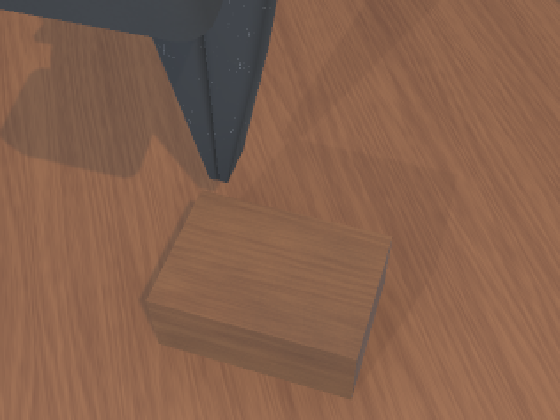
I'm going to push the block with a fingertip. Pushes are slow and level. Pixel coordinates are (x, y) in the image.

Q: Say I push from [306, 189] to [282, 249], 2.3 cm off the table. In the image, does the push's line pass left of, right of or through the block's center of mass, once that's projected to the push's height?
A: Through it

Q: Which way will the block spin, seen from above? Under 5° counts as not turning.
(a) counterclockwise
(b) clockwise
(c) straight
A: c
